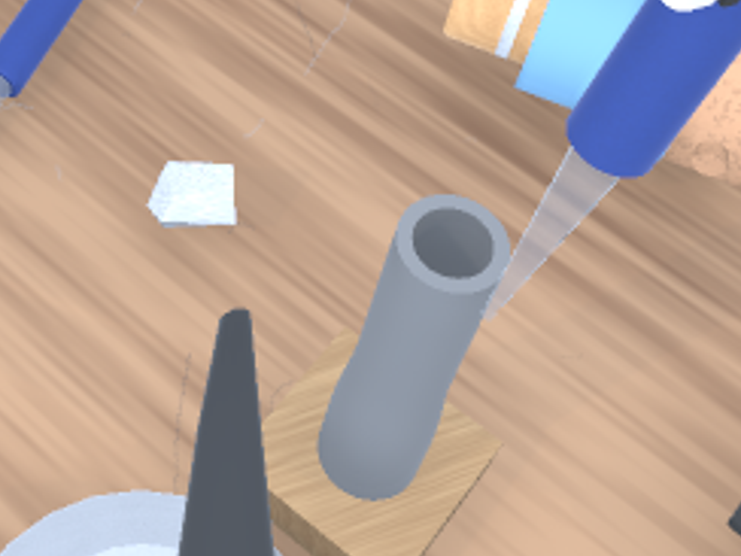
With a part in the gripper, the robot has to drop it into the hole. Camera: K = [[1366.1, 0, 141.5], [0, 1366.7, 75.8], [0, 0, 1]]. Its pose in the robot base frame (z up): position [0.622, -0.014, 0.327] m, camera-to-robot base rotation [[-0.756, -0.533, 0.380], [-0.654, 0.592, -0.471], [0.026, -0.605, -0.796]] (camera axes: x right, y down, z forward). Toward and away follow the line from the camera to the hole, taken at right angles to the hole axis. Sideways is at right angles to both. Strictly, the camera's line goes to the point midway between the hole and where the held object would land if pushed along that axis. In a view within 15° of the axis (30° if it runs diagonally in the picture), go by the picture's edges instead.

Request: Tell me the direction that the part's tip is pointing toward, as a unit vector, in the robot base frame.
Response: [0.07, 0.19, -0.98]
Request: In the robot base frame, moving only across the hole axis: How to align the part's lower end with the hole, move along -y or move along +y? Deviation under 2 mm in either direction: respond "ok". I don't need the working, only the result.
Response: -y
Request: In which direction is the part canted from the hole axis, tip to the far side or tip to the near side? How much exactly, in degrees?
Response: 10 deg to the near side
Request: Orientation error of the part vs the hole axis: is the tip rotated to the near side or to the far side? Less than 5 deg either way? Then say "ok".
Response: near side
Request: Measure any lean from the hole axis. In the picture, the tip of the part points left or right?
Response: left
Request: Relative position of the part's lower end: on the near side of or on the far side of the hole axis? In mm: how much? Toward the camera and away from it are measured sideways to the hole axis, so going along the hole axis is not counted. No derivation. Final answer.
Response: 12 mm to the near side
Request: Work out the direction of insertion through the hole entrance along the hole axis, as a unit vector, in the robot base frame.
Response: [0.00, 0.00, -1.00]
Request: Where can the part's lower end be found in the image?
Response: (485, 316)
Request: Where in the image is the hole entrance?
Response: (452, 242)
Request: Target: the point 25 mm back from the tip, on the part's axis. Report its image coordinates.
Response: (546, 231)
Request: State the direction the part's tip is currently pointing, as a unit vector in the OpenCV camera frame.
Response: [-0.21, 0.67, 0.71]
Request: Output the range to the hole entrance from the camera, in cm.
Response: 25.5 cm
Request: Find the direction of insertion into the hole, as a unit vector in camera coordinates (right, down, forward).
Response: [-0.03, 0.60, 0.80]
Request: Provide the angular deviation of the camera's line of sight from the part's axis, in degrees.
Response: 42
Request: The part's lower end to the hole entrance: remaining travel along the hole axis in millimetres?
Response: 1 mm
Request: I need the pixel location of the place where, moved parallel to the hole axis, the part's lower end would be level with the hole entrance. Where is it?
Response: (484, 319)
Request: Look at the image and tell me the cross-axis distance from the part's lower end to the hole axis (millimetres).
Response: 16
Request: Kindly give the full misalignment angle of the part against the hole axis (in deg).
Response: 12
